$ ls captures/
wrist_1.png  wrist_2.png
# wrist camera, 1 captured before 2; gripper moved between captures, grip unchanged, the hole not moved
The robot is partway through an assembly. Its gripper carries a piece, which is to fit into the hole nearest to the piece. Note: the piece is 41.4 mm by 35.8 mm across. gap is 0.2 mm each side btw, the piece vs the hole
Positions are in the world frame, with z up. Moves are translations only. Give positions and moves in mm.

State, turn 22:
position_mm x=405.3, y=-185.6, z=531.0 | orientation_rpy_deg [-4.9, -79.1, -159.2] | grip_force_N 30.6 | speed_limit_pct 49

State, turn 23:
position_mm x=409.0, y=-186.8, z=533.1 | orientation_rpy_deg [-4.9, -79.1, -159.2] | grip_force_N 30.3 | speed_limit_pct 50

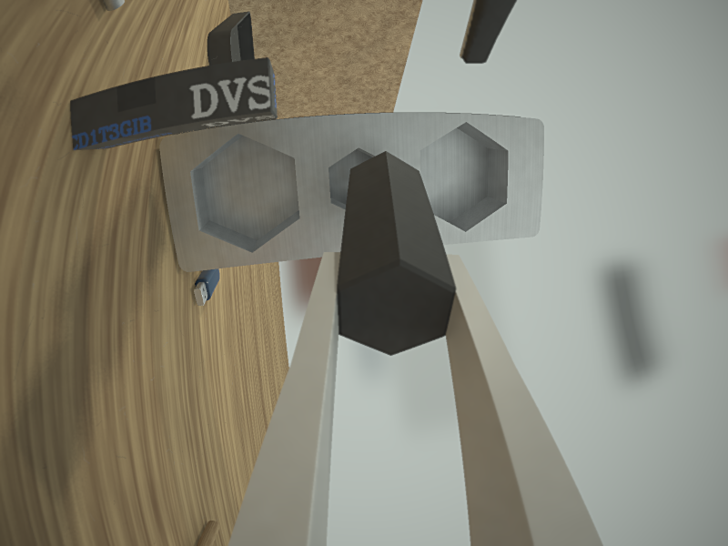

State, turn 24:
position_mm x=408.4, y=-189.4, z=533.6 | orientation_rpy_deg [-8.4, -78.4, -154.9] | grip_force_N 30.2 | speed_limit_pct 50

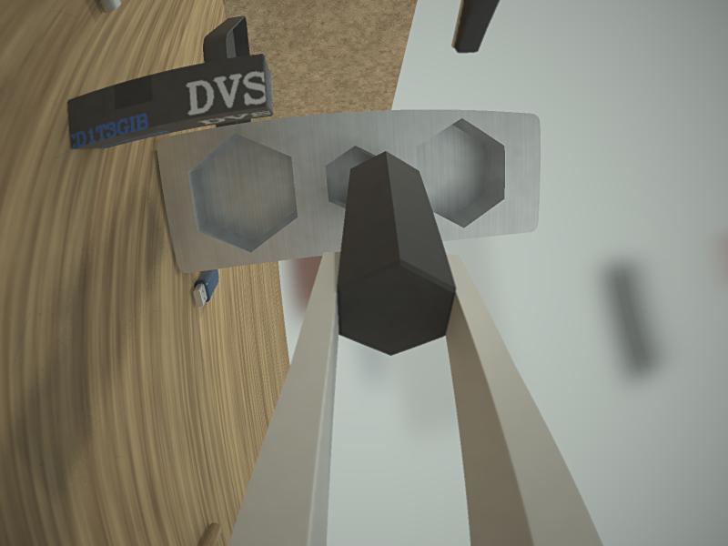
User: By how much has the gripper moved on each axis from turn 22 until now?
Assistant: x=3.1, y=-3.8, z=2.6
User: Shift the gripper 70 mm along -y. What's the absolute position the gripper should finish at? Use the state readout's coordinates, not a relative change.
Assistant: x=408.4, y=-259.4, z=533.6
